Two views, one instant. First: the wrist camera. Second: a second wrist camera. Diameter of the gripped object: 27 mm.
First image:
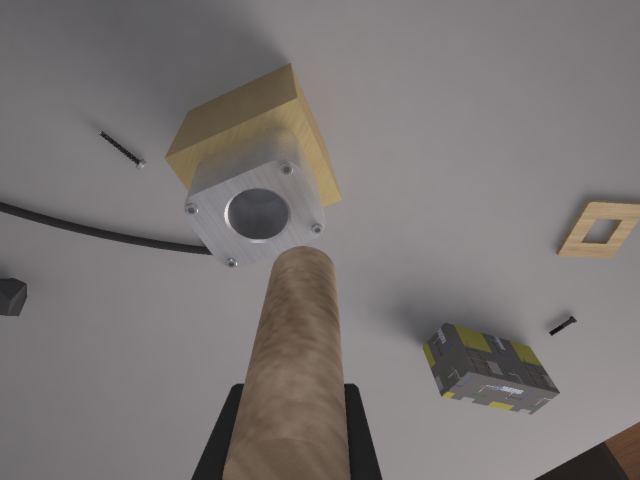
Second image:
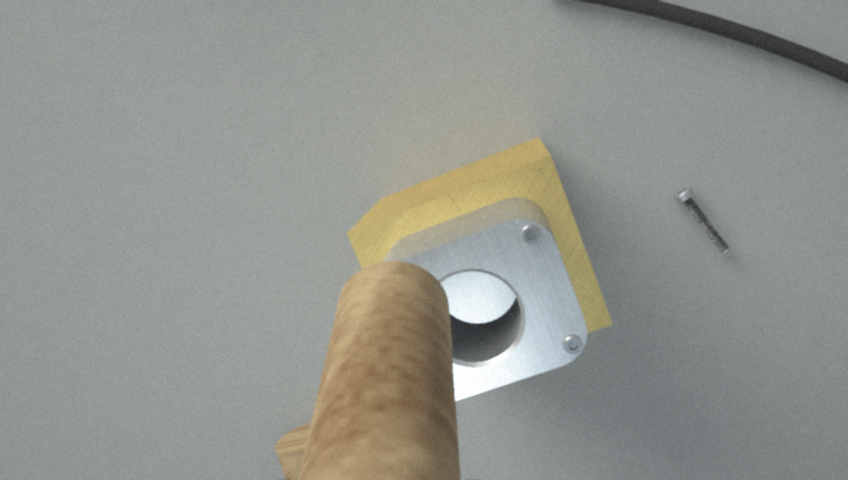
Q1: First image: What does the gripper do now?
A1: Swing the gripped object's rear end 6° right and 12° to the far side, pivoting on its tip. Move the gripped object 18.7 mm left and 11.1 mm to the near side. Then slide it straight in.
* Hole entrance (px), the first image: [258, 216]
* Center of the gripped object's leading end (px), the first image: [303, 275]
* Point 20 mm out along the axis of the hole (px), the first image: [257, 243]
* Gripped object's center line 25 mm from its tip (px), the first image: [300, 309]
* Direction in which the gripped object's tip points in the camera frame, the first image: [0.00, -0.42, 0.91]
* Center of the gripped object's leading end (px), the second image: [393, 310]
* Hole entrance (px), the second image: [472, 319]
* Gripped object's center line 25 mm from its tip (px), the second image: [388, 372]
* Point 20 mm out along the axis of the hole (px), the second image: [470, 345]
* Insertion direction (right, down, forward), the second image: [0.11, -0.23, 0.97]
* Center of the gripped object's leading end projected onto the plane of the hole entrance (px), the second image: [408, 277]
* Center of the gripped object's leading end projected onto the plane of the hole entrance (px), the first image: [299, 235]
